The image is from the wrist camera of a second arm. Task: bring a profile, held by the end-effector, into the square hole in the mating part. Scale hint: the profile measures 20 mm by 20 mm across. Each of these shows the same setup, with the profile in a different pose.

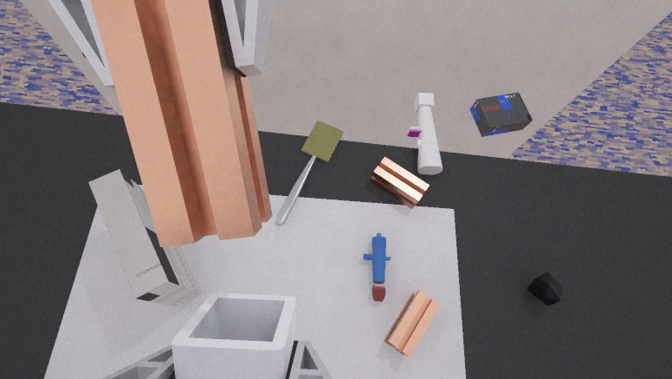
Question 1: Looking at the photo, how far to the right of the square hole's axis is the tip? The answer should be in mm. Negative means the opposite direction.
-3.6

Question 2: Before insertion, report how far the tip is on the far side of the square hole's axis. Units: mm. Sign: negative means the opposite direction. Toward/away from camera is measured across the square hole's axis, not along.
-2.1

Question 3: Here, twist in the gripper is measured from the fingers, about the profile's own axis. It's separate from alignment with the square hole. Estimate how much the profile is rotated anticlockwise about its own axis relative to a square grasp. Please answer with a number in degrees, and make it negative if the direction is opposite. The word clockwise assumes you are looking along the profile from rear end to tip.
0.0

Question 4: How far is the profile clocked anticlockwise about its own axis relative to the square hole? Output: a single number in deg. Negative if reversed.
0.0
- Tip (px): (223, 229)

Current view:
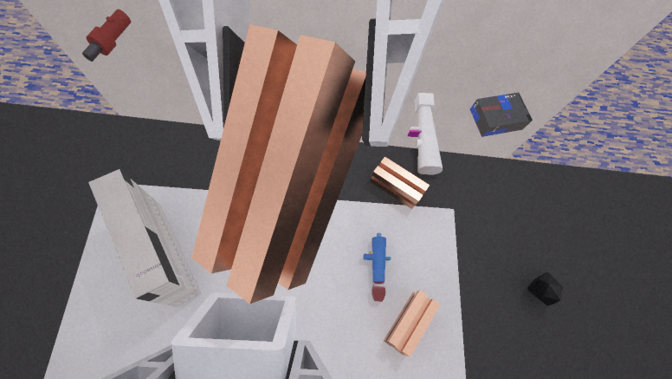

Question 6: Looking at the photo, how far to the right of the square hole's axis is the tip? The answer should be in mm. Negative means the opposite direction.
2.8

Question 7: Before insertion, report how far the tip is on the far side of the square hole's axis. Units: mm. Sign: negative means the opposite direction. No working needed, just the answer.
-4.2

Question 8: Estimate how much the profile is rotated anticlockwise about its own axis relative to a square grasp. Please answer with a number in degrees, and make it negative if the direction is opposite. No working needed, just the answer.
-21.6

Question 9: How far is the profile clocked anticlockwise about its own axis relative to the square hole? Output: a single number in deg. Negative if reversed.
-31.8
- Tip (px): (251, 271)

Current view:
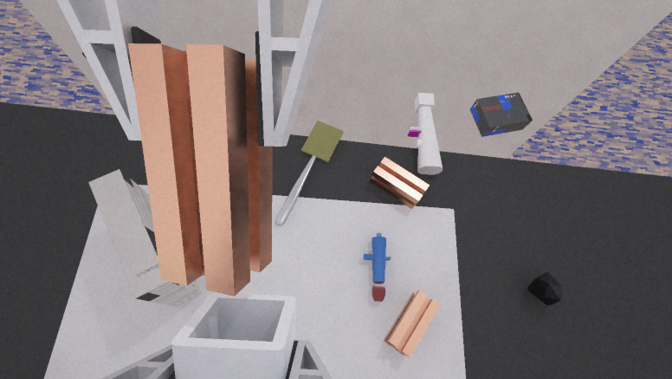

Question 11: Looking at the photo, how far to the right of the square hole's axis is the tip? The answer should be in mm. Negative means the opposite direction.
-4.8

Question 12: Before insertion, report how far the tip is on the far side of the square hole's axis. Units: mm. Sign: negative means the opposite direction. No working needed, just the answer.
3.8

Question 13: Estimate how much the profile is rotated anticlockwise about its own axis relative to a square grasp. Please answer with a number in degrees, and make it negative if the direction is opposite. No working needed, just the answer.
-14.2

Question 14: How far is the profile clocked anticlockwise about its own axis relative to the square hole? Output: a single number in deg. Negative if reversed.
-14.2
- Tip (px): (221, 269)

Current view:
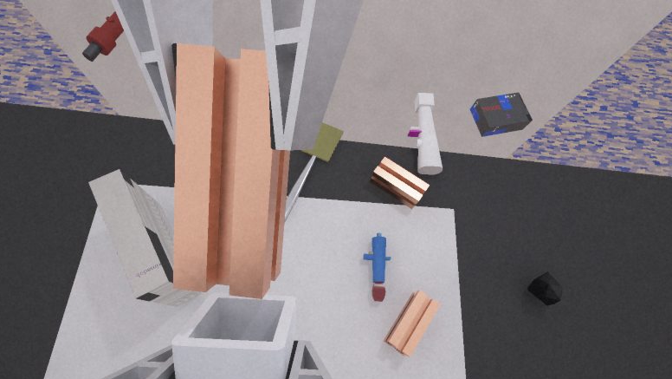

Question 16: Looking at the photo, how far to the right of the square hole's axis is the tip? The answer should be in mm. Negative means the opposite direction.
-1.8

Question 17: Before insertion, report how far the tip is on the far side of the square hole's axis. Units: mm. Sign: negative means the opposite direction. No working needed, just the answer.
-1.9

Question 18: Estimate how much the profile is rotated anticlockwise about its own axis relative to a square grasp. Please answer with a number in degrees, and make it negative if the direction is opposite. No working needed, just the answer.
24.6

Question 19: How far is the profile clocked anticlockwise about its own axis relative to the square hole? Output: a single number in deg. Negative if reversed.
-2.5
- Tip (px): (233, 279)

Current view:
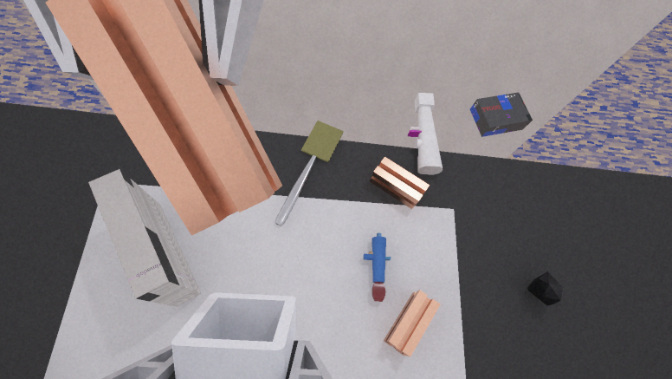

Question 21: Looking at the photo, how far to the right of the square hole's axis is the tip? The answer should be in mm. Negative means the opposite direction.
0.9

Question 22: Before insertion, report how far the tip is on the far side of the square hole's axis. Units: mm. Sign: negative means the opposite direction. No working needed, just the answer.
3.1

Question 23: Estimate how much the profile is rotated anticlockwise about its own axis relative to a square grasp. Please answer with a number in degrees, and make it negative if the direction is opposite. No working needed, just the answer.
0.3

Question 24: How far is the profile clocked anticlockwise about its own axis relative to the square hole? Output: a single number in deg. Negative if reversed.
0.0
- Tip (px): (241, 207)

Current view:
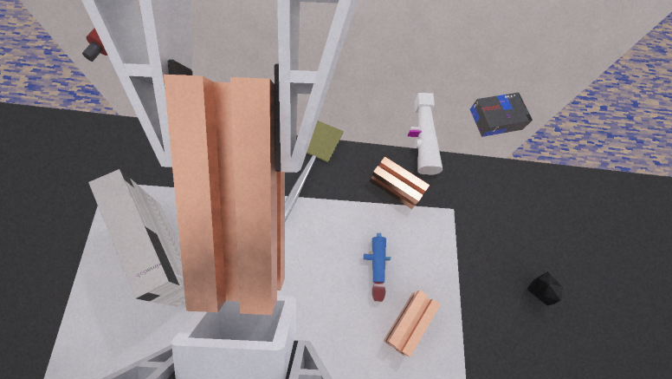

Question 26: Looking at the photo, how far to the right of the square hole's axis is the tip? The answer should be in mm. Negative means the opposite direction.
0.0

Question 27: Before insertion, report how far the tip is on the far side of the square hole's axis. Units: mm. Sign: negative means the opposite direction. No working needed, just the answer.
0.0

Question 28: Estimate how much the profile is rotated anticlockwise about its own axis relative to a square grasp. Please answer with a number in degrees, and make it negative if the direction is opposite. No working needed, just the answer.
0.0

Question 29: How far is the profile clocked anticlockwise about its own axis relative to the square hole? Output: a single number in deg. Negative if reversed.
0.0
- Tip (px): (241, 293)
